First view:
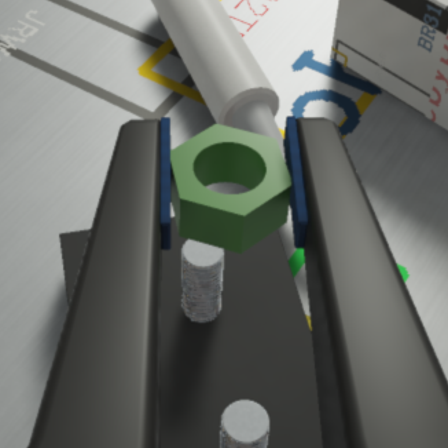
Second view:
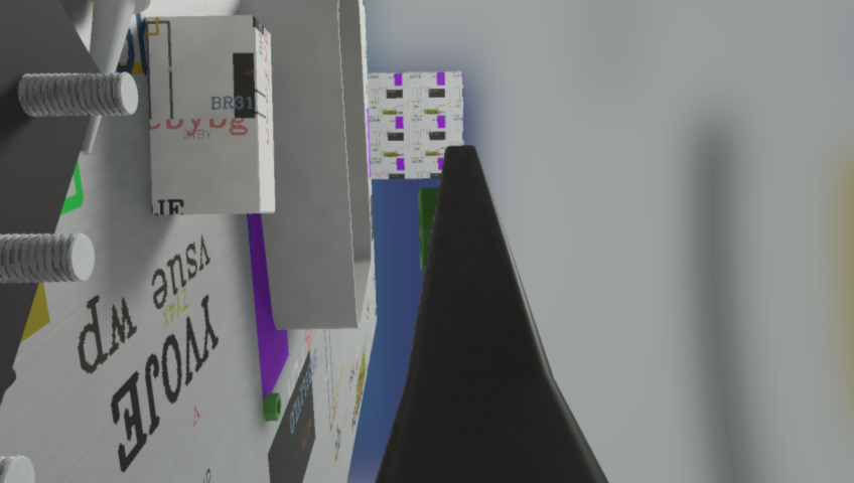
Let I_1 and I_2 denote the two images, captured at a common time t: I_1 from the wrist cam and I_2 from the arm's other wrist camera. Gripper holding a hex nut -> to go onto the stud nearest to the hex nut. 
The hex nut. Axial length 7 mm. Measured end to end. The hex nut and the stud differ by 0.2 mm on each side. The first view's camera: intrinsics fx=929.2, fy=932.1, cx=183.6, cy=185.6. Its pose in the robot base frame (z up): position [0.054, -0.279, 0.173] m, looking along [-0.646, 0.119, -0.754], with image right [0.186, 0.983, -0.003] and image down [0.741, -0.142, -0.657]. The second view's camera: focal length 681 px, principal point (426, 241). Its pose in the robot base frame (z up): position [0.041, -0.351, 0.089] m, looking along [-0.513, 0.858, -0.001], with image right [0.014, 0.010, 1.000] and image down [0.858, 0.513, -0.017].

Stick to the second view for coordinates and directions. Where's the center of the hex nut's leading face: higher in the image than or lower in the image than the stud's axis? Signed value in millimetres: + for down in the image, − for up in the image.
-3

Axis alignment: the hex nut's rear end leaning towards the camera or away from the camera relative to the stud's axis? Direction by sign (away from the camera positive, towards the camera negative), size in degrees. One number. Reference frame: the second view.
2

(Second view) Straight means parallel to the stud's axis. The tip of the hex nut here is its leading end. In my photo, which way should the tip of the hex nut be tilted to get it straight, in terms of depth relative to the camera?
Away from the camera

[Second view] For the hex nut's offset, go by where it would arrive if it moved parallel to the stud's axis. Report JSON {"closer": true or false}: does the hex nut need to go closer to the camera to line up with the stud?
{"closer": false}

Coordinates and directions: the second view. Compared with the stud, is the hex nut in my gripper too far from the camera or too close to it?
It's too close to the camera.
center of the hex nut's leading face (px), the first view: (226, 207)
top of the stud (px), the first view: (245, 421)
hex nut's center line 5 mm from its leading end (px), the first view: (228, 178)
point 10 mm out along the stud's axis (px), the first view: (248, 390)
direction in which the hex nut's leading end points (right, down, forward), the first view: [-0.01, 0.69, 0.73]
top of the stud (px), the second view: (83, 257)
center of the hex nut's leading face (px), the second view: (420, 231)
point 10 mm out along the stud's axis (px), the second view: (145, 256)
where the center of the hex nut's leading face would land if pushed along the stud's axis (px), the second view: (71, 237)
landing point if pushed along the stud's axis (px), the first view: (216, 420)
